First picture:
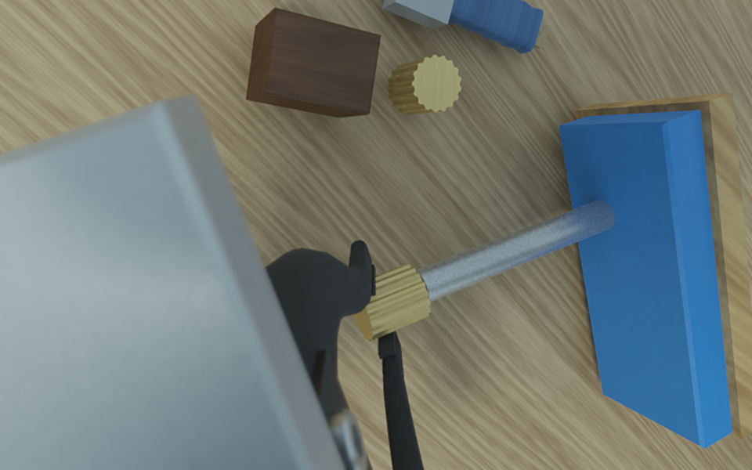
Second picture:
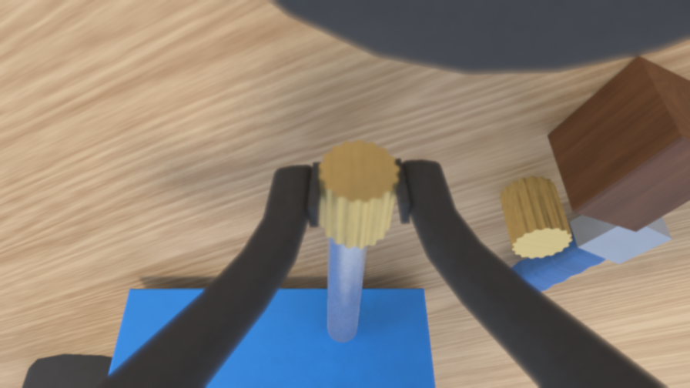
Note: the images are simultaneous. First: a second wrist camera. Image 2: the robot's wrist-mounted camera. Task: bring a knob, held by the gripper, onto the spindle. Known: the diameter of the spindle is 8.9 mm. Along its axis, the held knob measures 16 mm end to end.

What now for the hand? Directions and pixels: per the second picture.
Move the knob 1.3 mm to the left and 3.4 mm further from the camera. Then slide it straight on.
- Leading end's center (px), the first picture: (415, 290)
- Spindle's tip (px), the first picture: (420, 287)
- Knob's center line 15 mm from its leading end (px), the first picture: (361, 312)
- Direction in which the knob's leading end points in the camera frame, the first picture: [0.88, -0.32, 0.34]
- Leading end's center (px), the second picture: (355, 218)
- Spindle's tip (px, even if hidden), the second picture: (349, 212)
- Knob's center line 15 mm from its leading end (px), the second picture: (358, 172)
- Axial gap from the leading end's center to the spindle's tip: 2.9 mm
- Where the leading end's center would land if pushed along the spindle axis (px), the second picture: (354, 226)
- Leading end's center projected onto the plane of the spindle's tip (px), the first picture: (425, 286)
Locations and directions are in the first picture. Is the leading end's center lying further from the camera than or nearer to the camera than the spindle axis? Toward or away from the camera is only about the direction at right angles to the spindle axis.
Nearer
